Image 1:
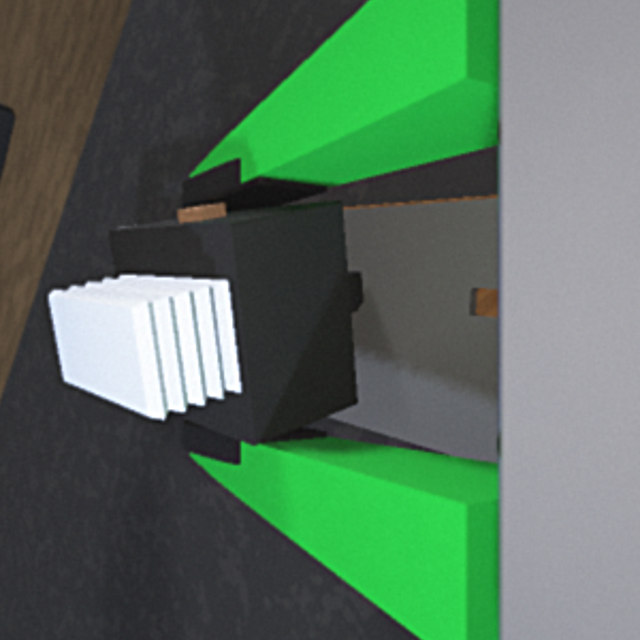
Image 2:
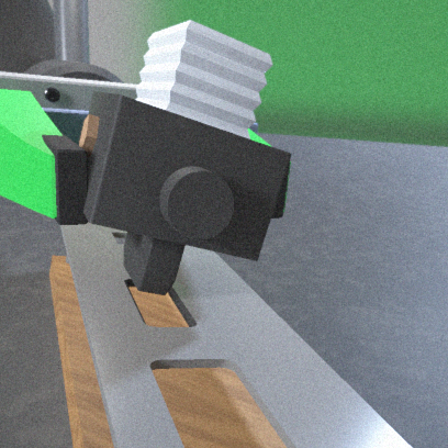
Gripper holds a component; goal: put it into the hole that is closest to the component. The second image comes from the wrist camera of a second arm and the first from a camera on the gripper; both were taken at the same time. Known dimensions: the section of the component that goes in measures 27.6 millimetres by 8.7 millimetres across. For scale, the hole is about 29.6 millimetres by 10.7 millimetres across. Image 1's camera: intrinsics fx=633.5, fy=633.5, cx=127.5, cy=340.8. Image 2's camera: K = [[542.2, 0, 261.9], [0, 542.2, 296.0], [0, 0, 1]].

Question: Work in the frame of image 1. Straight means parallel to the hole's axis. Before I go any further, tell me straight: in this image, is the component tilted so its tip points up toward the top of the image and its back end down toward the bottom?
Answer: Yes
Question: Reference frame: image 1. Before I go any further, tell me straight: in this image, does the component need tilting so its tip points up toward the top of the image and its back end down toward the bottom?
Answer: No
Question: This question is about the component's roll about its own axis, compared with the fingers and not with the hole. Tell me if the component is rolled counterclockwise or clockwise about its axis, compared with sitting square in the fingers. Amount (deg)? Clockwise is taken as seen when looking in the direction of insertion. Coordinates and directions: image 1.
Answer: clockwise, 7 degrees
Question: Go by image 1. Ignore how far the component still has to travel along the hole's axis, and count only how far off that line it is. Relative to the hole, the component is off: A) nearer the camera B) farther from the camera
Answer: A
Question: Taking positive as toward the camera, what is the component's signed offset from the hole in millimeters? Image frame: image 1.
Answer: +12.8 mm
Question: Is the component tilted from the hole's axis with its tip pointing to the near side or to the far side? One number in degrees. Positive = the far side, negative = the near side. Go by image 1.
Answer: 1
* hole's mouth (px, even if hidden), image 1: (290, 288)
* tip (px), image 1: (323, 285)
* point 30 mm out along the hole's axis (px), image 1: (192, 295)
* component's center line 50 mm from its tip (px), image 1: (146, 334)
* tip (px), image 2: (143, 279)
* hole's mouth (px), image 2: (158, 301)
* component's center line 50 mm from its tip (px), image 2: (193, 93)
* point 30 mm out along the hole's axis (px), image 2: (173, 183)
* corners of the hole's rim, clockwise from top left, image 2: (127, 279), (165, 281), (194, 325), (149, 325)
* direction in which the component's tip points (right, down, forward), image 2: [-0.30, 0.93, 0.23]
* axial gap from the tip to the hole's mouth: 1.1 mm
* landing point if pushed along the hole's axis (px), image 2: (142, 283)
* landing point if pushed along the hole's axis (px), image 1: (327, 285)
